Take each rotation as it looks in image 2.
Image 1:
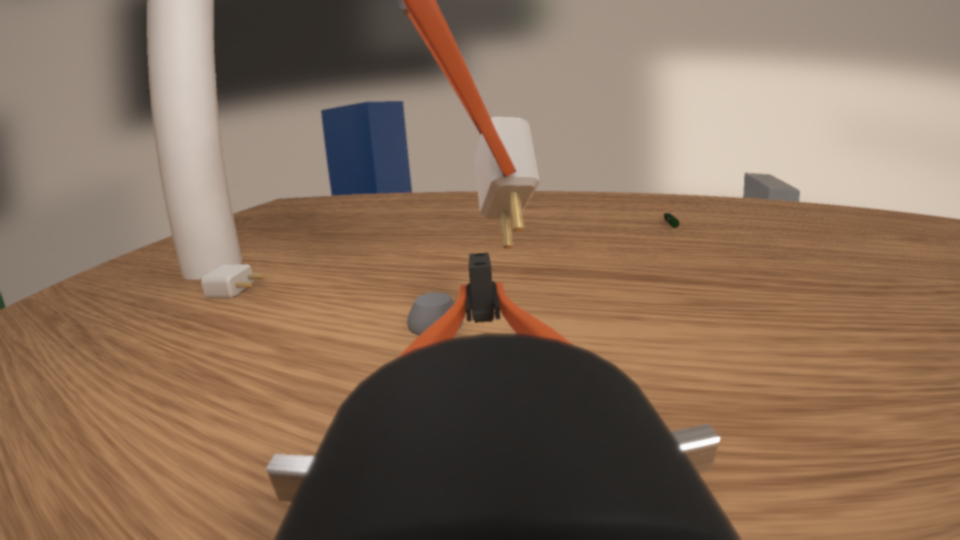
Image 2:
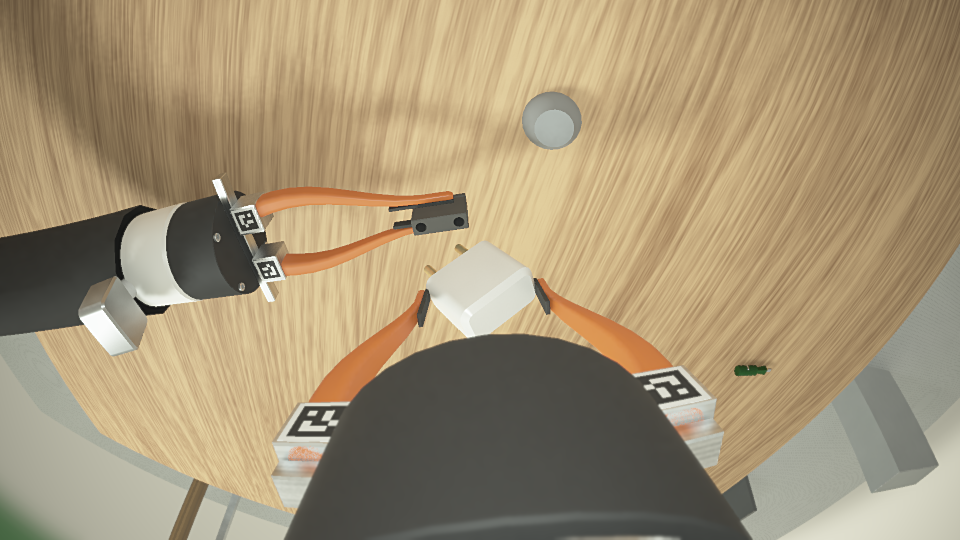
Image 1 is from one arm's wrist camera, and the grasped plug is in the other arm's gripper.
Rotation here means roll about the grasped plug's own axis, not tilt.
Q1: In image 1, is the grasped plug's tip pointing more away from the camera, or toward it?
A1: toward
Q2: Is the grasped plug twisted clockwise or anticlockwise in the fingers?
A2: anticlockwise
